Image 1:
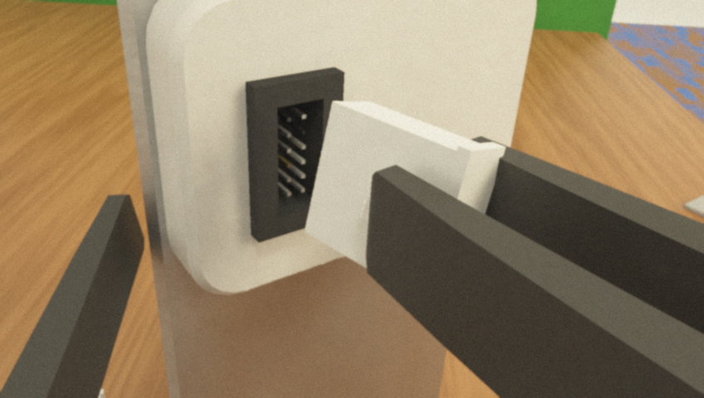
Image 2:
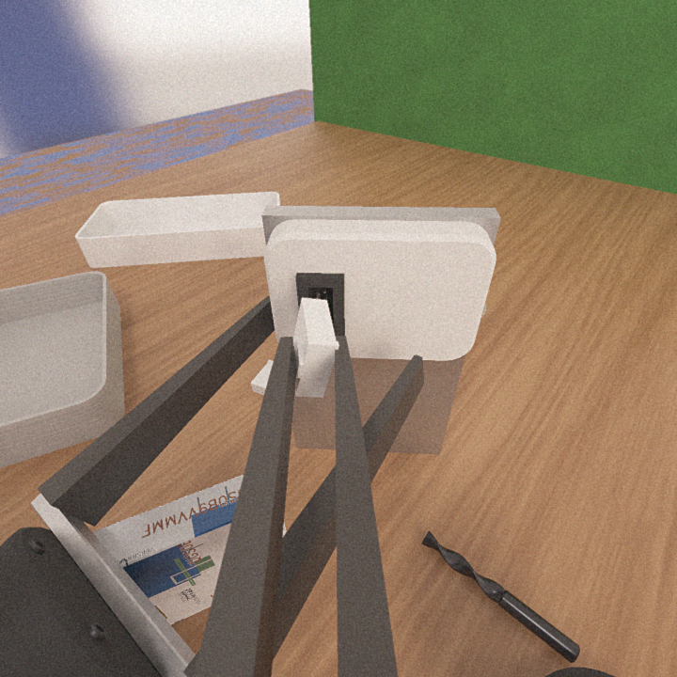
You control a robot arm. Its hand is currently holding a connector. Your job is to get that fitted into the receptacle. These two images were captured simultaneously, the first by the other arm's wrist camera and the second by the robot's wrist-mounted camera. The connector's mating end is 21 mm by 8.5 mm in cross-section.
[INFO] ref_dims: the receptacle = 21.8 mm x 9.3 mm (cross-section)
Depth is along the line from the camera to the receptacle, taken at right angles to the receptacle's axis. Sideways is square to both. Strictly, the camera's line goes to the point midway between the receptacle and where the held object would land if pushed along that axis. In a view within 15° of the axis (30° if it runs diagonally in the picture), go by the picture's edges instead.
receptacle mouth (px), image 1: [300, 159]
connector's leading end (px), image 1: [335, 166]
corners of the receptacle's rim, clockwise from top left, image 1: [277, 107], [323, 98], [320, 205], [278, 217]
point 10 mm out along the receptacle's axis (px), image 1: [330, 182]
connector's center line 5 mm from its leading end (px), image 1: [359, 177]
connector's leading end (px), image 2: [308, 323]
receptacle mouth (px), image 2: [321, 310]
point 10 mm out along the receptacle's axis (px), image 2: [318, 327]
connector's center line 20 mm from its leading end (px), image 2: [314, 362]
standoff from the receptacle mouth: 15 mm
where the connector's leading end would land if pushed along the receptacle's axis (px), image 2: [313, 297]
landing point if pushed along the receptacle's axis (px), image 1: [287, 131]
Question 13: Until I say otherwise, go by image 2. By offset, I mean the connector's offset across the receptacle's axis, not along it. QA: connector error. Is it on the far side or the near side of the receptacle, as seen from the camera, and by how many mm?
Near side, 6 mm
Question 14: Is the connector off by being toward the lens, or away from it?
Toward the lens, 6 mm.
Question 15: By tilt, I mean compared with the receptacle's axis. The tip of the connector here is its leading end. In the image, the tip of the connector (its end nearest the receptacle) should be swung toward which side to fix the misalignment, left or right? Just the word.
right
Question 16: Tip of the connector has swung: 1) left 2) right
1
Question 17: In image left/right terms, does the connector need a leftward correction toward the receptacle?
No
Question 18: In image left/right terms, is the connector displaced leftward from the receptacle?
Yes
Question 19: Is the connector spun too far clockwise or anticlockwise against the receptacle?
clockwise
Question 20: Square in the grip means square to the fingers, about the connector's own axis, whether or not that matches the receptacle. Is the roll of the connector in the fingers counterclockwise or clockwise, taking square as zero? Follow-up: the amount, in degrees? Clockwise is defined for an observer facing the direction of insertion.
clockwise, 14.3°
